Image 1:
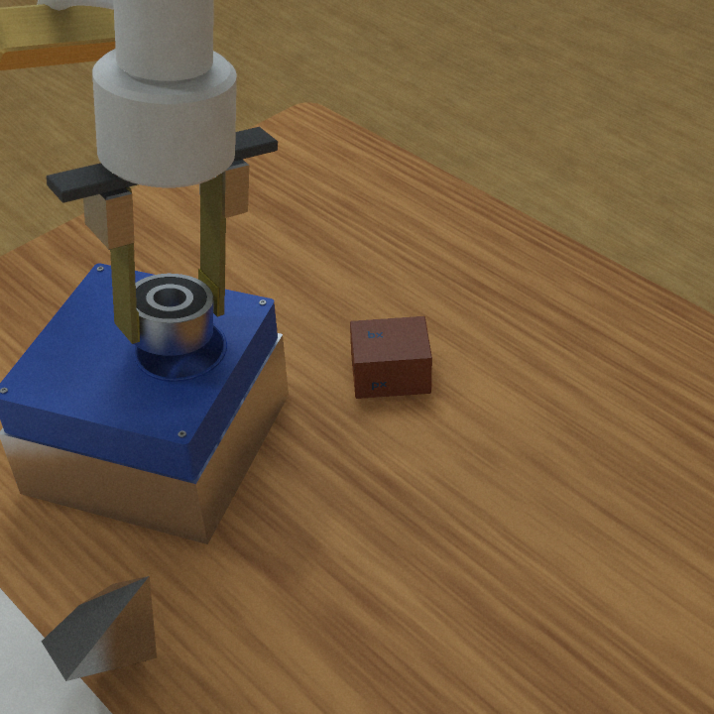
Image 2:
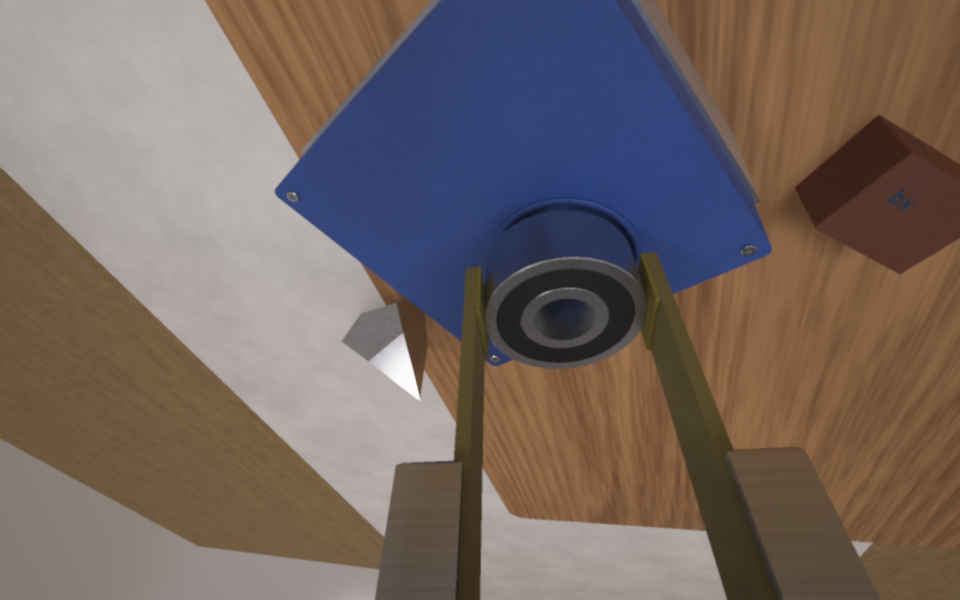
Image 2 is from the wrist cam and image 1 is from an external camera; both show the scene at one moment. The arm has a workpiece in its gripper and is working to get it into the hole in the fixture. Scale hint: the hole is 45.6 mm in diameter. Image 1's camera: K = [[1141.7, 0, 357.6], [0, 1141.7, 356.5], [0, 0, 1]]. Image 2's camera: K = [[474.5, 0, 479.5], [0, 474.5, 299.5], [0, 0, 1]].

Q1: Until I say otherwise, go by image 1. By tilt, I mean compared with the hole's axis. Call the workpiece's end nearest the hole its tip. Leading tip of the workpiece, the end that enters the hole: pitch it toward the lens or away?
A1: Away

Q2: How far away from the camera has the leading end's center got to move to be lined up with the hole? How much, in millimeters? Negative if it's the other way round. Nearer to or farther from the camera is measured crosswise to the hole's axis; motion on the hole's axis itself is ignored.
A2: -4.1

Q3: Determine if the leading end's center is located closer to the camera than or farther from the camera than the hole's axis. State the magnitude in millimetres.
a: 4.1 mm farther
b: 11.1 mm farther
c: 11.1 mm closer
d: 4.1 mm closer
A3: a

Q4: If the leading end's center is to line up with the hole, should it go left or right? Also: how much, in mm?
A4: Right, 3.4 mm

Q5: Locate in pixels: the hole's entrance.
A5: [180, 347]

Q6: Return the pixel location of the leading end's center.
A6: [170, 329]

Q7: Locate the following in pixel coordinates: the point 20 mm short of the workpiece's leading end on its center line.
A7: [169, 298]

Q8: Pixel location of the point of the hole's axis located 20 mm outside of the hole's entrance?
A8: [175, 319]

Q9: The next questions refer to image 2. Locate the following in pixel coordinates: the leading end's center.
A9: [557, 271]

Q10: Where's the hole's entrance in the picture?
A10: [564, 262]

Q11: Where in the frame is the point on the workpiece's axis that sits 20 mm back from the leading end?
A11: [564, 318]

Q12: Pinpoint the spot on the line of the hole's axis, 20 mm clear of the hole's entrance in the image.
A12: [561, 306]

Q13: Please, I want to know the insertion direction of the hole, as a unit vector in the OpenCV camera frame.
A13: [0.17, -0.71, 0.68]

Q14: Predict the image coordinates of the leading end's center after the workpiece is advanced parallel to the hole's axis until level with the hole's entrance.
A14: [559, 250]

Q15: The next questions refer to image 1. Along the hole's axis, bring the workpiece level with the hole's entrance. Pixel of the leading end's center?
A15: [173, 343]

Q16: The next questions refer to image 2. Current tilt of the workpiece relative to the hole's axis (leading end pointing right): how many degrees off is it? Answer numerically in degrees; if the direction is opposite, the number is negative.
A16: -9

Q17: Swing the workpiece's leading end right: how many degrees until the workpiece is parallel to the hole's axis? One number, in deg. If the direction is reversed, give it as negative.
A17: 9
